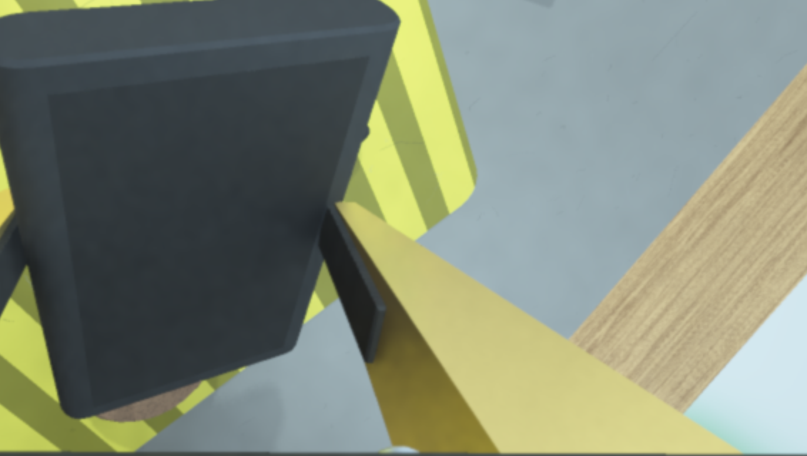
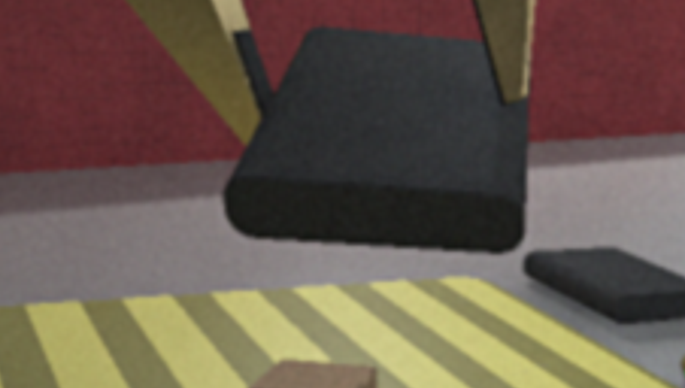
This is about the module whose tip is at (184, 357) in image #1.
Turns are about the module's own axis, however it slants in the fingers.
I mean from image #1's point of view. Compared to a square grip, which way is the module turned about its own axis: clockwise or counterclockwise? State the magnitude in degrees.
counterclockwise, 18.4°
